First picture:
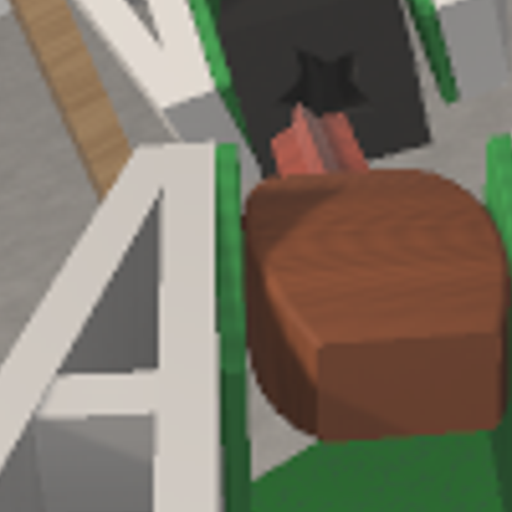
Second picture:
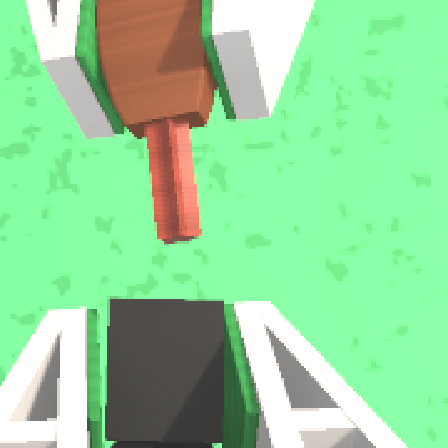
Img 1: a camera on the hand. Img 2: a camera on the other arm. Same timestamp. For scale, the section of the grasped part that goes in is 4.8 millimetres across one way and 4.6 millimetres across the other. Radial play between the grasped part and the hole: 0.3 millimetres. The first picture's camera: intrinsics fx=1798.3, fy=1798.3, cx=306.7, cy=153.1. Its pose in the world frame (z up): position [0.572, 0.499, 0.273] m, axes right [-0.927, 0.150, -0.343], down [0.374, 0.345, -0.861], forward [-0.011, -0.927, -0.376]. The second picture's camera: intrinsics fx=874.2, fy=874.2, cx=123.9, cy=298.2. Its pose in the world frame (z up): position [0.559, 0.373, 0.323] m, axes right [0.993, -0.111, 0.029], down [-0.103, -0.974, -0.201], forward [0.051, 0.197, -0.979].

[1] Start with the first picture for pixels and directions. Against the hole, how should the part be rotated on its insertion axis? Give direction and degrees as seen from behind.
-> Anticlockwise 15°

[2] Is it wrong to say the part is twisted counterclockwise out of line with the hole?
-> Yes

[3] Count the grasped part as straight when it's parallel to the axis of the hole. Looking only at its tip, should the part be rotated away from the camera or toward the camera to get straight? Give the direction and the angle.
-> Toward the camera, 2°

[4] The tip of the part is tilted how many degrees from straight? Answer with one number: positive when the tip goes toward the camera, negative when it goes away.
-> -2°

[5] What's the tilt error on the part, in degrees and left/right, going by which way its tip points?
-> 7° left

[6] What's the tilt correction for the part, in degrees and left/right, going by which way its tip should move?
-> 7° right
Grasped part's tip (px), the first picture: (310, 137)
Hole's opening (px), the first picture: (326, 90)
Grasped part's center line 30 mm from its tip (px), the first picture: (393, 348)
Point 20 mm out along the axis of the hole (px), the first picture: (333, 212)
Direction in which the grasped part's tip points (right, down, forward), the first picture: [-0.13, -0.33, 0.94]
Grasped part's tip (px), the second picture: (178, 239)
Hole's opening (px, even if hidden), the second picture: (166, 308)
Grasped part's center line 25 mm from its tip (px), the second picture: (155, 23)
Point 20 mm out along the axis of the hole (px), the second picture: (169, 127)
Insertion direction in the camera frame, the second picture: [-0.03, 0.98, -0.17]
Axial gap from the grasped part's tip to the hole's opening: 7 mm
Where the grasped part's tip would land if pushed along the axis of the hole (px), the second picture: (177, 308)
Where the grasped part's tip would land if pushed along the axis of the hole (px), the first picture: (309, 96)
